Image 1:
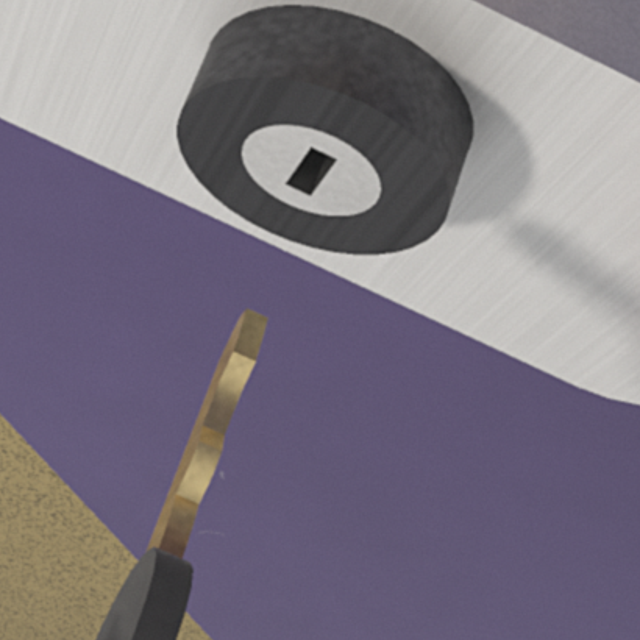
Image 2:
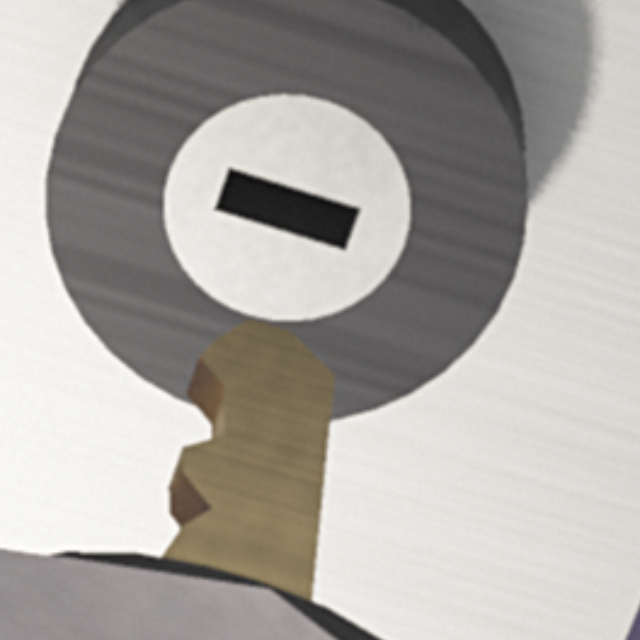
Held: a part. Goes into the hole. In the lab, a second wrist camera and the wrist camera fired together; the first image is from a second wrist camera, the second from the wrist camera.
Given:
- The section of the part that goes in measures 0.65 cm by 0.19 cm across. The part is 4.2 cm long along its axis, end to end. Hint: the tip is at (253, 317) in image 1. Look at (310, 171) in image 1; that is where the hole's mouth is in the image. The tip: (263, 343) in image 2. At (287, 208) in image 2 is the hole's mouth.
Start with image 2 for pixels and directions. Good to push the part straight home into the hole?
Yes. It's lined up and straight, so push it straight in.
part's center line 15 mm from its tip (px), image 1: (193, 477)
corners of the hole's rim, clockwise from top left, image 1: (311, 146), (338, 158), (310, 195), (285, 183)
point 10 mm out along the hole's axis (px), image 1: (274, 266)
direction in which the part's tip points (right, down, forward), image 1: [0.31, -0.83, 0.47]
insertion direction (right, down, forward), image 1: [0.31, -0.83, 0.47]
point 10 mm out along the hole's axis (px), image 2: (274, 292)
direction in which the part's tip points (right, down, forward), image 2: [-0.06, -0.30, 0.95]
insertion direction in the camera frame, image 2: [-0.06, -0.30, 0.95]
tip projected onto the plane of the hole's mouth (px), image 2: (285, 210)
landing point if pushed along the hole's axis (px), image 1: (310, 170)
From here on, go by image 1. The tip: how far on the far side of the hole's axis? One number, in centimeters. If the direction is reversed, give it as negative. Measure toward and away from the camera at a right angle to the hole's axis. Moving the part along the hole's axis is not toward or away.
-0.01
